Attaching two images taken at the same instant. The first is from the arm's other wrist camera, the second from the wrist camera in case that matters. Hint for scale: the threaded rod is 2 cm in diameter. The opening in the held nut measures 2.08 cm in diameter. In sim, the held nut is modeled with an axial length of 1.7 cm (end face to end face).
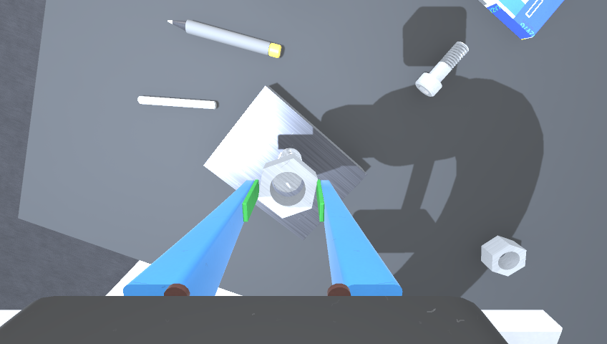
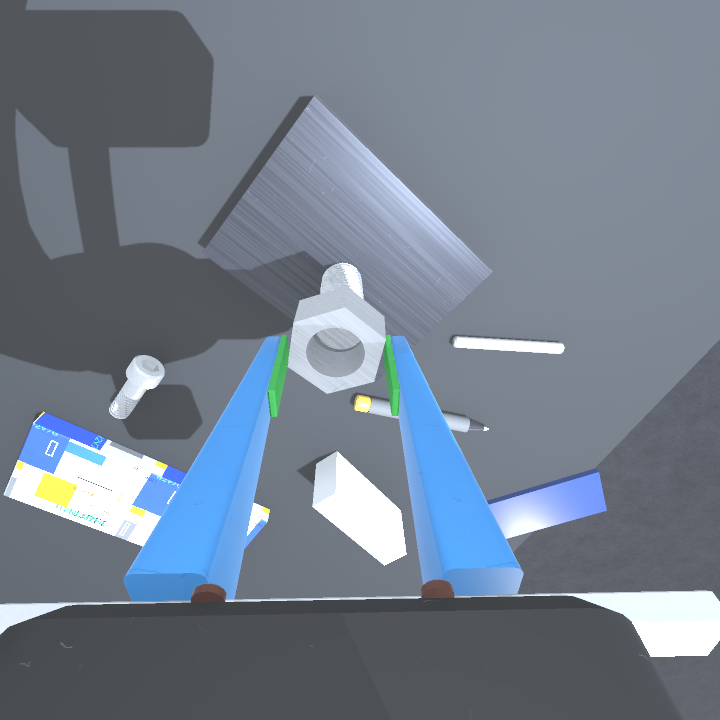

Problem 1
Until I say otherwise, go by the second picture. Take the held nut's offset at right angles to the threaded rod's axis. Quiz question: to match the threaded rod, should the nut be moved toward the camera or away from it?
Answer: Away from it

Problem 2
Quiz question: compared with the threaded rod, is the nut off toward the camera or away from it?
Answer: Toward it

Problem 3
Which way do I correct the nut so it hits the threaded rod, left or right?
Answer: right

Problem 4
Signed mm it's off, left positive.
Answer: 1 mm

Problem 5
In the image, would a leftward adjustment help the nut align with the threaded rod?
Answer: No

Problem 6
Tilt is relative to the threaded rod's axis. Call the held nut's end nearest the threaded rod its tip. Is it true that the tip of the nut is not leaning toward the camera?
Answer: No

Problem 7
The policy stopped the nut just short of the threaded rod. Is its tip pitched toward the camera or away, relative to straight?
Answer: Its tip is pitched toward the camera.
